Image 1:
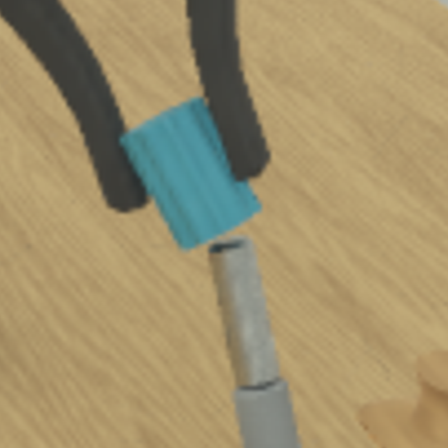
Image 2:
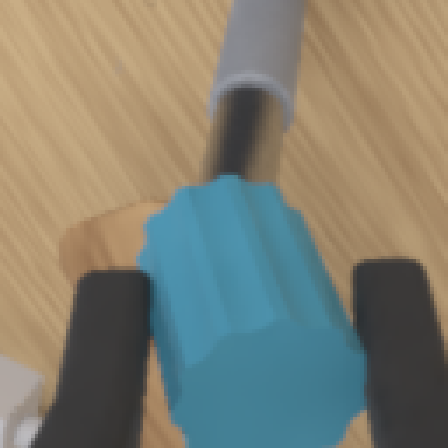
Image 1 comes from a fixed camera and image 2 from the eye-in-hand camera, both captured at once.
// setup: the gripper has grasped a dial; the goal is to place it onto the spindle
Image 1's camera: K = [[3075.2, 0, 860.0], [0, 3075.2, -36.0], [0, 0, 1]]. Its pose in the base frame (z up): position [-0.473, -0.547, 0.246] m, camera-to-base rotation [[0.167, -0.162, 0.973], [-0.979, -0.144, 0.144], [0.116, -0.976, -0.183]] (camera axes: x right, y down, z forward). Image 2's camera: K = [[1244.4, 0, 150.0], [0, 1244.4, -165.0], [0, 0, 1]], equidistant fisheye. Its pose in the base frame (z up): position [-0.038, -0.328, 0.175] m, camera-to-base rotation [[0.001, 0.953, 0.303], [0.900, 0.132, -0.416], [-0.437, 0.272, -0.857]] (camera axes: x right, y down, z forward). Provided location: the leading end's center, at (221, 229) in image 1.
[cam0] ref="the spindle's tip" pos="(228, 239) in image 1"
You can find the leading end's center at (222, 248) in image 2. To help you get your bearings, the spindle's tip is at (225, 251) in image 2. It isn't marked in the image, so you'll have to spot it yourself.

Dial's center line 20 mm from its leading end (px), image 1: (168, 130)
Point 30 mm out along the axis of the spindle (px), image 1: (194, 76)
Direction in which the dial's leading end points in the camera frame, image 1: [0.44, 0.88, 0.14]
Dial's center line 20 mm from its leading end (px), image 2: (266, 379)
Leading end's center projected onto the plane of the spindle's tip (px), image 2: (225, 233)
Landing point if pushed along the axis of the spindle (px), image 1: (224, 242)

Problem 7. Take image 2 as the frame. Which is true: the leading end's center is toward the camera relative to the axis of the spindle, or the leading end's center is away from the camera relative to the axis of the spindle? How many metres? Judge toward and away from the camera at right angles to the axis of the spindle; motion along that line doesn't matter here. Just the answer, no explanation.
Toward, 0.0021 m

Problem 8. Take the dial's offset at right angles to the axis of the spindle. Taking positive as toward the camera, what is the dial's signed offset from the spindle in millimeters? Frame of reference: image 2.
+2.1 mm

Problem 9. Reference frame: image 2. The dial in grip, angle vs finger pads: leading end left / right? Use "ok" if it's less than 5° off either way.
Left

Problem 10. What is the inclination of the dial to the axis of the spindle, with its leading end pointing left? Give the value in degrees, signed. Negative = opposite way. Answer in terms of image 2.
16

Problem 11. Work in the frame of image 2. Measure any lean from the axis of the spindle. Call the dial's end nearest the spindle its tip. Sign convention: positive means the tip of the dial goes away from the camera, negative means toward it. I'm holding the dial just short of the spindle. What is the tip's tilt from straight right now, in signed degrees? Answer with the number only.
5
